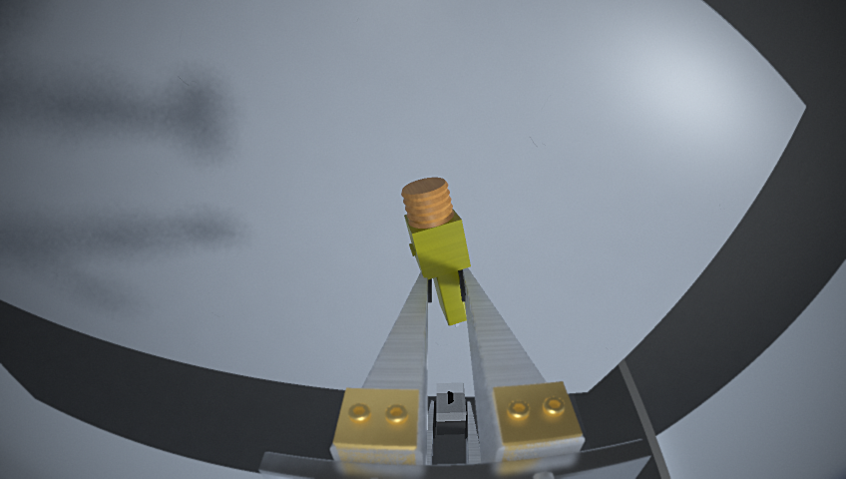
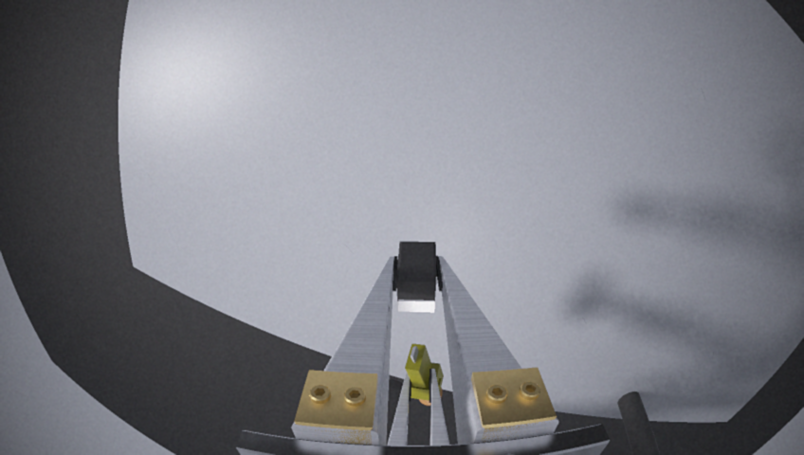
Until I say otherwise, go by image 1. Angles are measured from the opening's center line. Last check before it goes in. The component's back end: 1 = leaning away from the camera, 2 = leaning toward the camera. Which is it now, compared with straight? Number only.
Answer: 2
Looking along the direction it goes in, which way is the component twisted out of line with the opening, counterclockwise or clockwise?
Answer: It's twisted 12° counterclockwise out of line.
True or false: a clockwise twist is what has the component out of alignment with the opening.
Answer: False
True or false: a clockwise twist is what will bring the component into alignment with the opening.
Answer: True
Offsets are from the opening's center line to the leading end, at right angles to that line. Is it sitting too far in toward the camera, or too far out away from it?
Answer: Too far in toward the camera
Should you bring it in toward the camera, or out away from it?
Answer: Out away from it
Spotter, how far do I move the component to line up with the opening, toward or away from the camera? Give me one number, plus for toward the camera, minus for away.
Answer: -2.5 mm
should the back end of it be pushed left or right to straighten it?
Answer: right
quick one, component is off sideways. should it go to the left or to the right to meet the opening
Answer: to the left
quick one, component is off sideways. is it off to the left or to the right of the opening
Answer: to the right
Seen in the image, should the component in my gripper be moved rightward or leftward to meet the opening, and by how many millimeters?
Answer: Leftward, 2.0 mm
